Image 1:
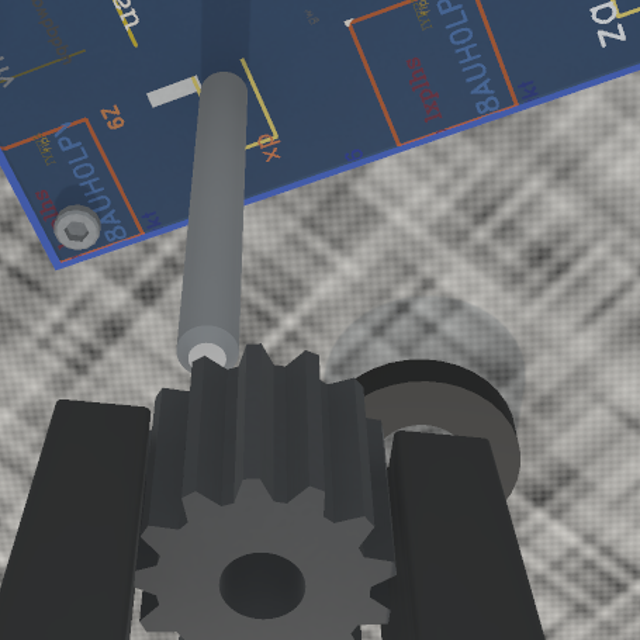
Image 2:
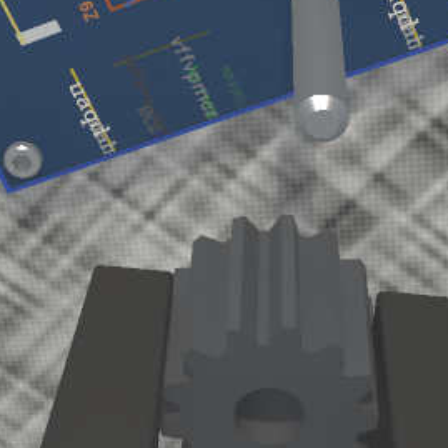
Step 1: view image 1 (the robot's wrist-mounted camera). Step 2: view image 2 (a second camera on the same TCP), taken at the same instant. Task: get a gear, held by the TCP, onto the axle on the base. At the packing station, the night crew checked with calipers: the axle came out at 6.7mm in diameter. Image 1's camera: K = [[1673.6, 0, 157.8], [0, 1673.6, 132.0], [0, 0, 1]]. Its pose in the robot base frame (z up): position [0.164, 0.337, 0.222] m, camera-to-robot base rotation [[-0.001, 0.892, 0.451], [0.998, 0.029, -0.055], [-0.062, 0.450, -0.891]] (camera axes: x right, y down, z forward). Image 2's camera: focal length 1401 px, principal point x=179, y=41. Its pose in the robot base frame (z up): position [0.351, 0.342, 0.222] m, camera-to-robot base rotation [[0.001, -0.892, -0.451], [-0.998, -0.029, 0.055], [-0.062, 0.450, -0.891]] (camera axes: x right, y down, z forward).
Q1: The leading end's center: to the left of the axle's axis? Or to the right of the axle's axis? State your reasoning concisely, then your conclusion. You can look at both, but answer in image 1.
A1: Leading end at x=263, y=443, axle at x=207, y=358
Gap along the axis ≈ 24.4 mm
Pushed straight on, it lands at x=264, y=299
Its miss has a component of 55.5 px to the right
Scale that way ≈ 9.53 px/mm
Offset = 55.5 / 9.53 = 5.8 mm
=> Right

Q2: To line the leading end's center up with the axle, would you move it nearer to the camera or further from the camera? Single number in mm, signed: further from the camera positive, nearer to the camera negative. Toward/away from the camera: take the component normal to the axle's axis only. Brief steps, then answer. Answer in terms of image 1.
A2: Image 1: leading end at x=263, y=443, axle at x=207, y=358
Image 2: leading end at x=270, y=297, axle at x=322, y=124
Let g be the gap along the axis, d the offset away from image 1's camera, and s the offset to the right in image 1
s ≈ 5.8 mm
In image 1 it looks 7.3 mm out along the axis: 0.57 g + 0.82 d - 0.02 s = 7.3
In image 2 it looks 18.4 mm out along the axis: 0.5 g - 0.86 d - 0.09 s = 18.4
Solving: g = 24.3 mm, d = -7.9 mm
=> +7.9

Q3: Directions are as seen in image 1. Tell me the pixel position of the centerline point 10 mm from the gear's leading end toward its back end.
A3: x=262, y=515

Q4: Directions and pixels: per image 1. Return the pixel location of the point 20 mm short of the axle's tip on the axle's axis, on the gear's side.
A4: x=199, y=478

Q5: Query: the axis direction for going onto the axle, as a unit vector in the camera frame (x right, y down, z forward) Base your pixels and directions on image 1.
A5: [0.06, -0.45, 0.89]

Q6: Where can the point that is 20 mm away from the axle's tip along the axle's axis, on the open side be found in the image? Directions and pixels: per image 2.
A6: x=327, y=216

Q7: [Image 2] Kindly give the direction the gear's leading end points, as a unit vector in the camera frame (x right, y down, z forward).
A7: [0.06, -0.45, 0.89]

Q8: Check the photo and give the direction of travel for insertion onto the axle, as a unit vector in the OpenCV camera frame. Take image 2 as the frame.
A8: [0.06, -0.45, 0.89]

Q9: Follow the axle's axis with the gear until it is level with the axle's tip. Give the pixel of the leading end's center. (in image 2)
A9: x=271, y=176

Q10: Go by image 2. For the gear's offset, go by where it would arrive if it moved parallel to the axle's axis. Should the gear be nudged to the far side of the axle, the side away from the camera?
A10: No

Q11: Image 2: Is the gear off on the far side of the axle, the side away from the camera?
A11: Yes
